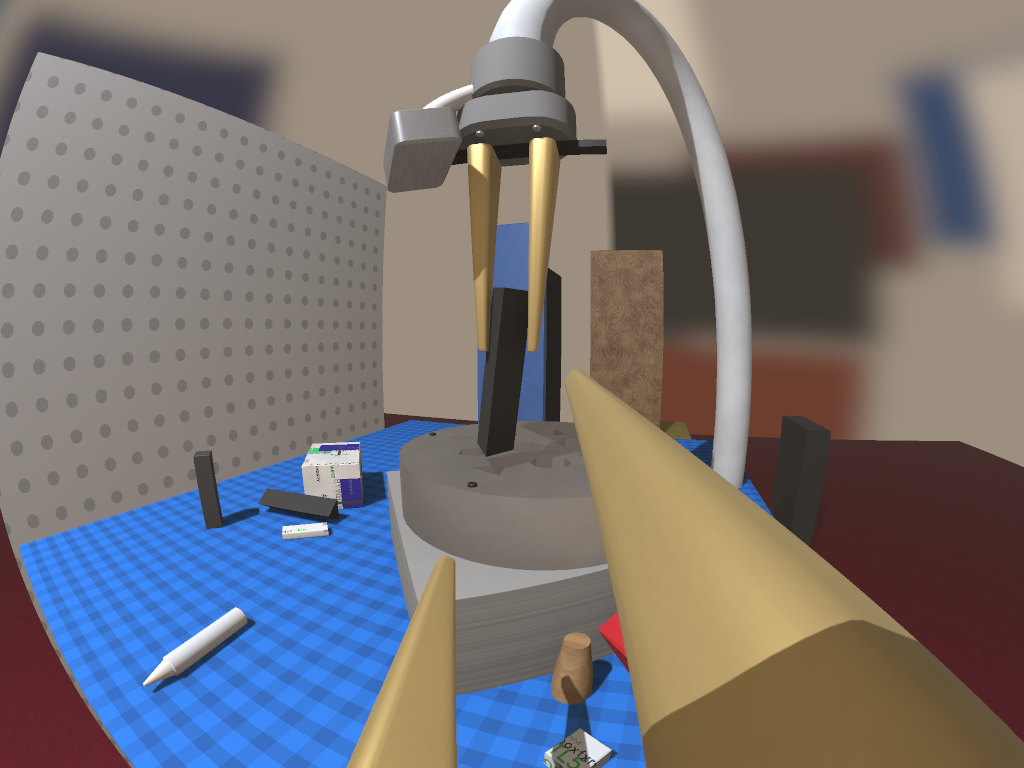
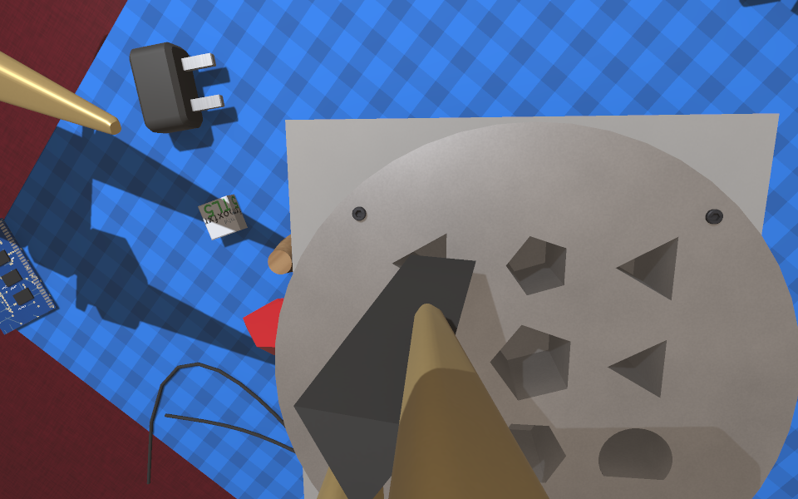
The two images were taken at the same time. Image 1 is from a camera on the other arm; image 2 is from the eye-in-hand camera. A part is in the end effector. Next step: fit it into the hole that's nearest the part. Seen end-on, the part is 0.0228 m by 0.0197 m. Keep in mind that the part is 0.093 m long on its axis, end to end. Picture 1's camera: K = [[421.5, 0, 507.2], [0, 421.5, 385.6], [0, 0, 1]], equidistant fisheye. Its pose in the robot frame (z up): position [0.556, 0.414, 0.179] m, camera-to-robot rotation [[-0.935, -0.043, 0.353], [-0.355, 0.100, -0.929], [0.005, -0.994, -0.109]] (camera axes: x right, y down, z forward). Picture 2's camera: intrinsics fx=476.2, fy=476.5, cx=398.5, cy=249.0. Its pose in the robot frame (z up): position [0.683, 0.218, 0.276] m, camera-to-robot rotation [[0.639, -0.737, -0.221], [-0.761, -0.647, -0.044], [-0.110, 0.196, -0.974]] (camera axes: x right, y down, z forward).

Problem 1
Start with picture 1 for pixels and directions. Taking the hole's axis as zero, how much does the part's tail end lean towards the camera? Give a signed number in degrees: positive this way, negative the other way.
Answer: +6
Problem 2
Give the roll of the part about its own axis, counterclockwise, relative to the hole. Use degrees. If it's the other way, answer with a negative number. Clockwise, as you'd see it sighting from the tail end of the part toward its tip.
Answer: -33
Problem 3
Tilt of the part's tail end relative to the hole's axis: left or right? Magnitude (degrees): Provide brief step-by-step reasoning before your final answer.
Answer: Tip at [492, 449]
50 mm back along its center line: [501, 365]
If it were straight, that would be at [492, 364]
The difference has a component of 9.0 px right
At about 1.77 px/mm, that's 9.0 / 1.77 = 5.1 mm
Its tail end leans asin(5.1 / 50) = 6° that way, so its tip points left
So: right, 6°
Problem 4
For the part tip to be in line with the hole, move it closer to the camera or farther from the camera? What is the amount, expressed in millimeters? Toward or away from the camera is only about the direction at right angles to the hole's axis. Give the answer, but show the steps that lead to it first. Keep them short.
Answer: Picture 1: tip at [492, 449], hole at [492, 468]
Picture 2: tip at [441, 275], hole at [427, 264]
Let g be the gap along the axis, d the offset away from picture 1's camera, and s the offset to the right in picture 1
s ≈ 0.1 mm
In picture 1 it looks 11.2 mm out along the axis: 0.95 g + 0.3 d = 11.2
In picture 2 it looks 5.6 mm across the axis (right is positive): 1.0 d - 0.09 s = 5.6
Solving: g = 10.0 mm, d = 5.6 mm
So: closer, 5.6 mm
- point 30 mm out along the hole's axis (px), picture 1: [492, 417]
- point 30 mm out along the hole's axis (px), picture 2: [422, 286]
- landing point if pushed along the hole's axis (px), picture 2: [442, 269]
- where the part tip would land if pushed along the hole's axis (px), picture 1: [492, 465]
